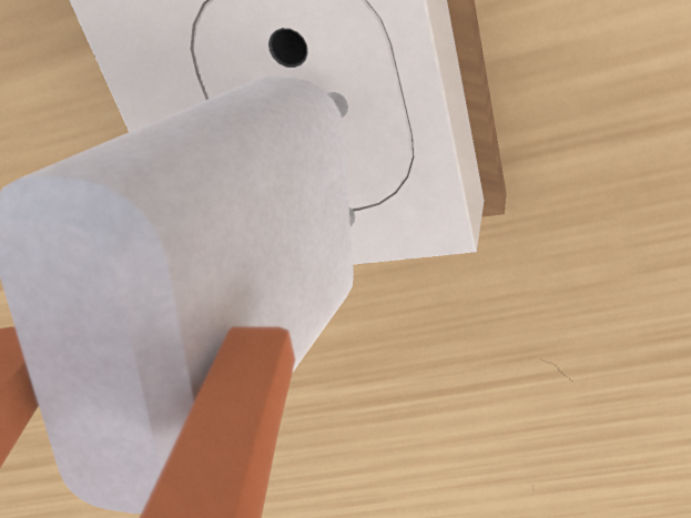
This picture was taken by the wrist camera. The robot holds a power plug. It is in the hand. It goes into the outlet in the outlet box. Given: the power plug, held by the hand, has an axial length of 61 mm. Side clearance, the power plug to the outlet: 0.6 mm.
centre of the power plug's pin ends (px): [340, 161]
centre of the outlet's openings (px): [305, 104]
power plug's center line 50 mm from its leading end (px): [161, 315]
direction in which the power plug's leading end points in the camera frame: [0.16, -0.40, 0.90]
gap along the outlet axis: 4.6 mm
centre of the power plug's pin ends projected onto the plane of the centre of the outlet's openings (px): [346, 150]
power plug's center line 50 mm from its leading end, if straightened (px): [218, 368]
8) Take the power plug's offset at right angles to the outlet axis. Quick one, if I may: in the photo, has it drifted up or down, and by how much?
Down, 8.0 mm
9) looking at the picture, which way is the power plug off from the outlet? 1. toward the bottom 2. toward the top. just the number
1
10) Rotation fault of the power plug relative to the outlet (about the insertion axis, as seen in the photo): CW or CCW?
CW
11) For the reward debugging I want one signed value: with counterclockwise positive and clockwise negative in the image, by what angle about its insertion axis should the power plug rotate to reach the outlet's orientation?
10°
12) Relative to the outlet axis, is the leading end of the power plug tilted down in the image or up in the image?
down
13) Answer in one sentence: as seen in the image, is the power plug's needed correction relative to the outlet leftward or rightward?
Its needed correction is leftward.
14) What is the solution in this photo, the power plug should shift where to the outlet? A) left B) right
A
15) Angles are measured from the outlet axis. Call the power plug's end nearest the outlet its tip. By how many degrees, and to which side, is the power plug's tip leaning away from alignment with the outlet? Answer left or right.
5 degrees, right
